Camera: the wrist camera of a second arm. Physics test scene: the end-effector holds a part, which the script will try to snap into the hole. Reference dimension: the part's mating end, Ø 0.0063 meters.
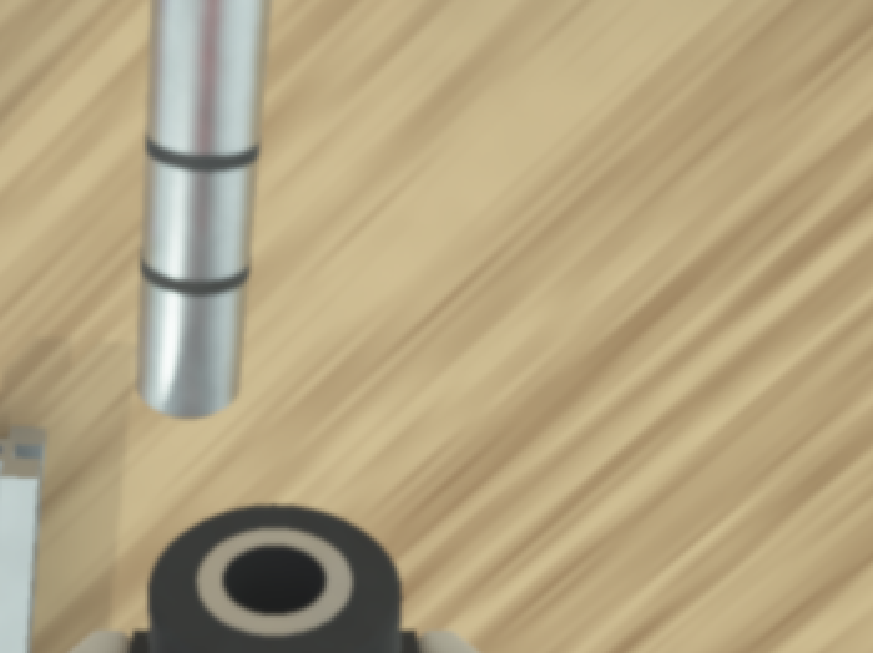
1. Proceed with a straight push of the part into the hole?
Not yet. Swing the part's rear end 4° left and 4° farther from the camera, pivoting on its tip. Shift the part 5.3 mm right. Then guide it straight in.
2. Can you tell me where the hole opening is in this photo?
(274, 579)
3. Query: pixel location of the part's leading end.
(187, 397)
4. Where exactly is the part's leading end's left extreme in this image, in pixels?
(150, 396)
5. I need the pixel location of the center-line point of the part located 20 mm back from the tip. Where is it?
(205, 88)
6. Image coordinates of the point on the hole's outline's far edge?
(272, 544)
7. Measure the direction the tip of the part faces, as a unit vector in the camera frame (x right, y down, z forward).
[-0.08, 0.91, 0.41]
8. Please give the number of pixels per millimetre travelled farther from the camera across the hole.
10.5
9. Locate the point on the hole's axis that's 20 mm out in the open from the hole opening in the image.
(275, 302)
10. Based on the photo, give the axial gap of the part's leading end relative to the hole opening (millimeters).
13.5 mm
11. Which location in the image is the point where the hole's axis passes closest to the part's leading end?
(274, 398)
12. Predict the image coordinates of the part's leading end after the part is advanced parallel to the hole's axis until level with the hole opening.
(192, 578)
